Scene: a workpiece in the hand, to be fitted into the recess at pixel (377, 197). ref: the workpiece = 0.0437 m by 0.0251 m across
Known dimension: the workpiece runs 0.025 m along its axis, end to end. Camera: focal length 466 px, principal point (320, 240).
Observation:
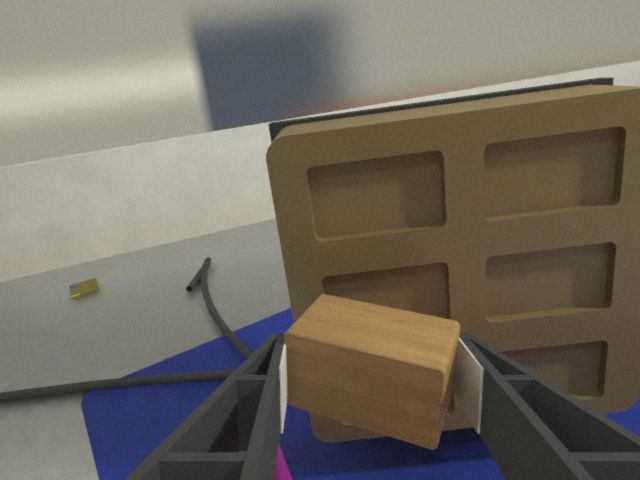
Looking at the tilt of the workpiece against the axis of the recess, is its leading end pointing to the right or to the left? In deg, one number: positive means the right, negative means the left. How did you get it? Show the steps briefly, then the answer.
Leading end at (384, 341)
20 mm back along its center line: (363, 379)
If it were straight, that would be at (393, 381)
The difference has a component of 29.0 px to the left
At about 3.68 px/mm, that's 29.0 / 3.68 = 7.9 mm
Its back end leans asin(7.9 / 20) = 23° that way, so its leading end points to the right
=> 23
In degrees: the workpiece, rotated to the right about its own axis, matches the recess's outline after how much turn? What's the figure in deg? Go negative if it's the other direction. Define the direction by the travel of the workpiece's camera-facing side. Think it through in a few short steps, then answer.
Across its leading end, its midline runs from (319, 326) to (456, 358)
Matched to the recess, that would run from (320, 334) to (457, 350)
So it's rolled about 8° to the right
=> -8
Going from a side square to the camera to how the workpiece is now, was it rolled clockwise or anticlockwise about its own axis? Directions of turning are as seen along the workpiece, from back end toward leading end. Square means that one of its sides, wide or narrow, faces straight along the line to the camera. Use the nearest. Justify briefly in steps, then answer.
Across its leading end, its midline runs from (319, 326) to (456, 358)
Square to the camera, that would run from (324, 306) to (448, 380)
So it's rolled about 22° anticlockwise
=> anticlockwise
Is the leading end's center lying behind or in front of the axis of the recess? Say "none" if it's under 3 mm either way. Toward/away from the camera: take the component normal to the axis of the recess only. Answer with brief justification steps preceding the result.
Leading end at (384, 341), recess at (377, 197)
Gap along the axis ≈ 25.7 mm
Pushed straight in, it lands at (375, 303)
Its miss has a component of 100.1 px away from the viewer
Scale that way ≈ 2.67 px/mm
Offset = 100.1 / 2.67 = 37.5 mm
=> behind
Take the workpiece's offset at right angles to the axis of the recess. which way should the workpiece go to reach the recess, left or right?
right
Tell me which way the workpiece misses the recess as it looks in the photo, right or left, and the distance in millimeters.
Left, 11.9 millimeters
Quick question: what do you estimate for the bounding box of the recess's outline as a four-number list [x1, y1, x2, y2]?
[305, 149, 446, 242]
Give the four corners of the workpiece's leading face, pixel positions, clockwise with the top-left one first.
(319, 292), (461, 321), (452, 393), (320, 359)
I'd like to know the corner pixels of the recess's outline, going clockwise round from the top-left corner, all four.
(305, 167), (443, 149), (446, 226), (316, 242)
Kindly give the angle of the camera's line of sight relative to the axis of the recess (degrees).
16°
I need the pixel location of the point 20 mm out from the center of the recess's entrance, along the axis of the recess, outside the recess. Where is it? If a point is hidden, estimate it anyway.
(385, 214)
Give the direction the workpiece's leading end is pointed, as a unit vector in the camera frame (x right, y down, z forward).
[0.41, -0.33, 0.85]
